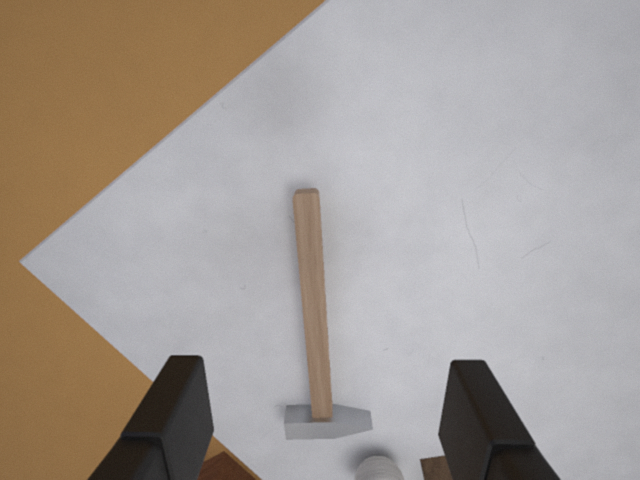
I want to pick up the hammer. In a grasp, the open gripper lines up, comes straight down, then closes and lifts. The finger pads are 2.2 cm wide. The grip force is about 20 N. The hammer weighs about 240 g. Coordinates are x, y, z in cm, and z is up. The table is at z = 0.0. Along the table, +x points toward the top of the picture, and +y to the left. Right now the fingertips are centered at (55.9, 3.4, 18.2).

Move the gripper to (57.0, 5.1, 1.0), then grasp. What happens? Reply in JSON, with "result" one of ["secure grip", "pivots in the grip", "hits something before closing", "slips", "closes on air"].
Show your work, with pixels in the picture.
Open fingertips: (261, 191) and (344, 191)
Their height above the table: 1.0 cm
Way in: clear.
The fingers overlap it by 0.5 cm from their tips.
Width at the pads: 1.8 cm
Once gripped, the pads press on it head-on.
Weight: about 240 g
Center of mass: (319, 407), 19.6 cm horizontally from the middle of where it's gripped
That's more twist than the pads can resist.
Answer: {"result": "pivots in the grip"}

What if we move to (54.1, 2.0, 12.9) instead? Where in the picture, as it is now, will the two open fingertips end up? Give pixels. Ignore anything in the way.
(291, 328) and (433, 330)

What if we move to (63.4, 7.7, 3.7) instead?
(200, 90) and (303, 90)
